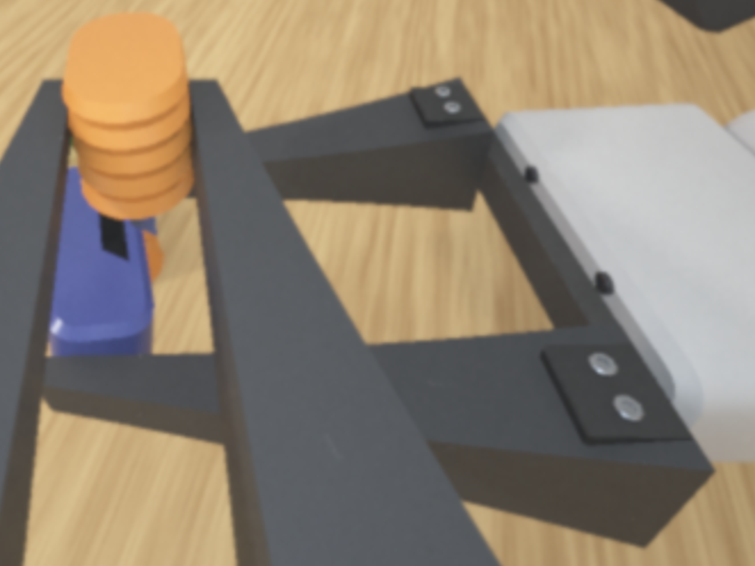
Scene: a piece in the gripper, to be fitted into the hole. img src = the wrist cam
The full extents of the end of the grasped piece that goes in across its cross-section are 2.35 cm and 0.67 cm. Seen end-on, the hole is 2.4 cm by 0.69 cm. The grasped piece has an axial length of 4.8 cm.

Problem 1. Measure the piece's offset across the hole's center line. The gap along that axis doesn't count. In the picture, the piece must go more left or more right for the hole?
More left

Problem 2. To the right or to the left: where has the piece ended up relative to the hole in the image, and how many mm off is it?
To the right, 8 mm

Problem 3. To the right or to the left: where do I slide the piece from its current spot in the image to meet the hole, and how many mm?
To the left, 8 mm

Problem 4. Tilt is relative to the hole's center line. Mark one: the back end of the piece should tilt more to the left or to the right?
right

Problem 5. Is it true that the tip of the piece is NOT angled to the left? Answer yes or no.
yes

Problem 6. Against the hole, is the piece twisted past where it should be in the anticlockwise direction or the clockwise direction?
clockwise
